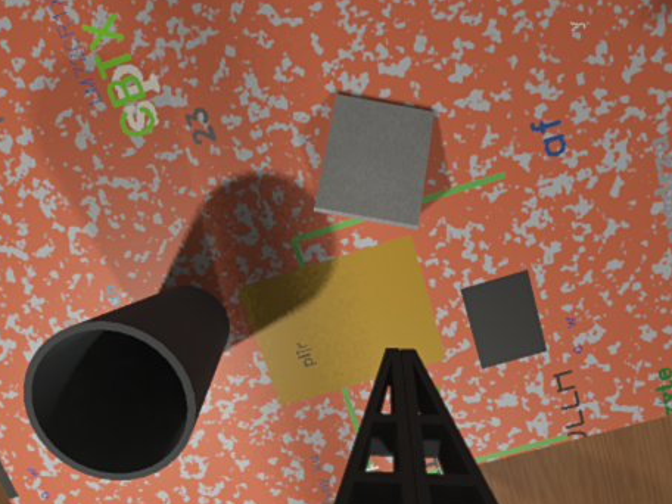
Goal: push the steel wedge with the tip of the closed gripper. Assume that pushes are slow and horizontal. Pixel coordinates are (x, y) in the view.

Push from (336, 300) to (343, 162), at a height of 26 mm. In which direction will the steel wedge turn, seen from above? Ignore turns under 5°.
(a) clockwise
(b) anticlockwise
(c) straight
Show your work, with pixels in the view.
In the view, it goes mostly up.
The center of mass is at (372, 175).
The push's line passes left of the center of mass.
Pushing up, left of the center of mass, turns it clockwise.
Answer: a
